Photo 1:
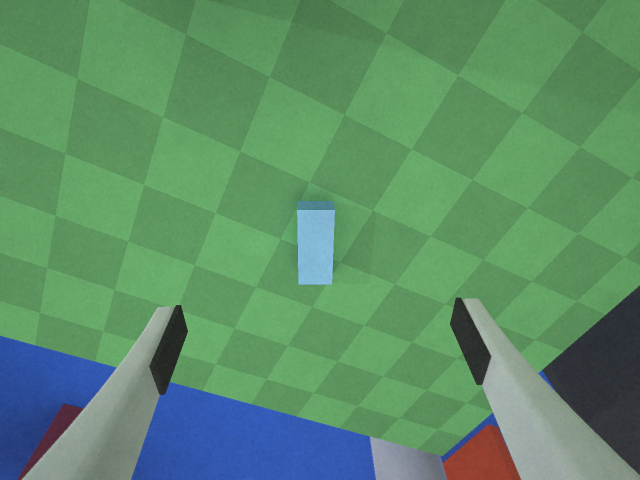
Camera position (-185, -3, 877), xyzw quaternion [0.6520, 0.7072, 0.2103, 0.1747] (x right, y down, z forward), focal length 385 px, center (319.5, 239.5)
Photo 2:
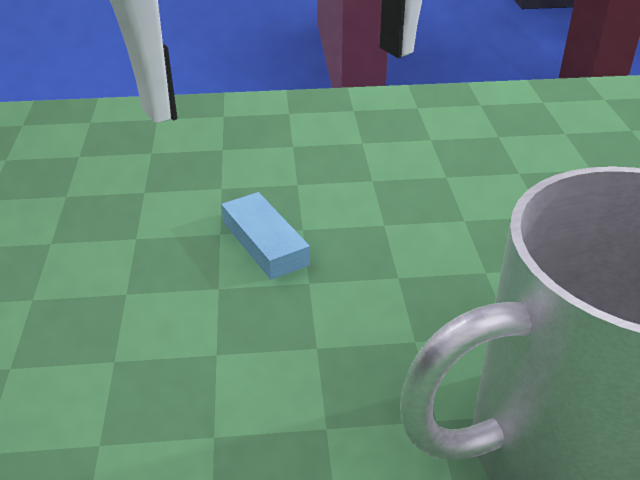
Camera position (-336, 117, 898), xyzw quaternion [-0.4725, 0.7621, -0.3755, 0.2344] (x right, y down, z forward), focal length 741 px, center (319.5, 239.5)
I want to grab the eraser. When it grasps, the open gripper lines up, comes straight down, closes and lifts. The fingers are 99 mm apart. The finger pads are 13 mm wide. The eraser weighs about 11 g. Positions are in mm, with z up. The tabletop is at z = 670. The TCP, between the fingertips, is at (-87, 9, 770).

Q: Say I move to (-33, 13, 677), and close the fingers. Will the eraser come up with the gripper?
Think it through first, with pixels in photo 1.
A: Open fingertips: (238, 280) and (390, 276)
Their height above the table: 7 mm
Way in: clear.
The fingers overlap it by 4 mm from their tips.
Width at the pads: 21 mm
Once gripped, the pads press on it head-on.
Weight: about 11 g
Center of mass: (315, 244), 24 mm horizontally from the middle of where it's gripped
The pads can hold that.
Answer: Yes.
